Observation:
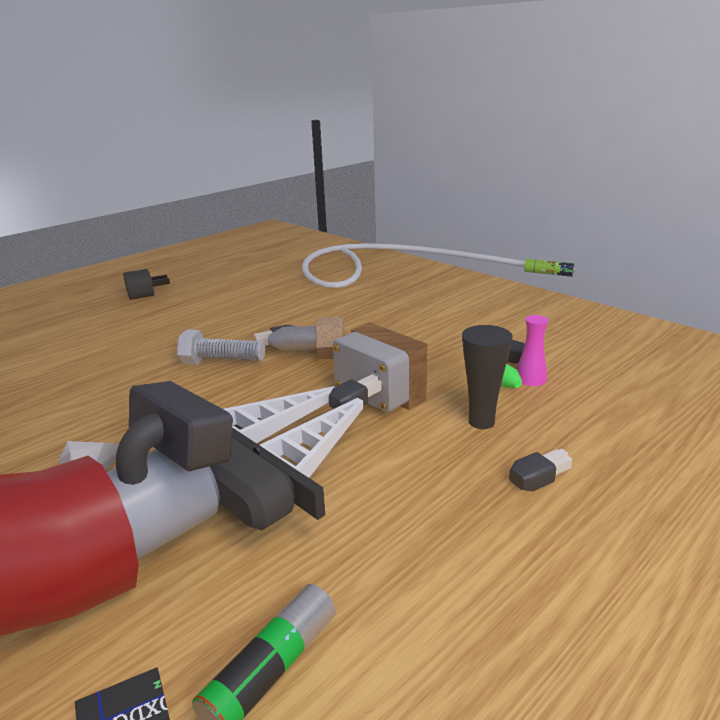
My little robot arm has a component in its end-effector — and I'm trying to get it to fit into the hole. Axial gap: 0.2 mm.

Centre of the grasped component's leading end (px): (375, 382)
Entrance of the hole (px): (375, 382)
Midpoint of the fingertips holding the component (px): (348, 397)
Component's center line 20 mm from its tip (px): (353, 393)
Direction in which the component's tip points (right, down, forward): [0.72, -0.34, 0.61]
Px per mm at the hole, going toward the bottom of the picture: 1.5
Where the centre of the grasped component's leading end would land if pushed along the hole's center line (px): (375, 382)
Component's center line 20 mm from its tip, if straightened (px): (353, 393)
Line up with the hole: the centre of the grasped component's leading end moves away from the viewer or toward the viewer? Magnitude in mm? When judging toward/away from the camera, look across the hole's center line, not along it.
Away, 0.1 mm
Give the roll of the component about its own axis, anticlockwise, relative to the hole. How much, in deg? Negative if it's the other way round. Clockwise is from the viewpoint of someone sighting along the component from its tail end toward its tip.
0
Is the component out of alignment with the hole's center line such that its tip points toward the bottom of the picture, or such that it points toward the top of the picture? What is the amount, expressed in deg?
0°
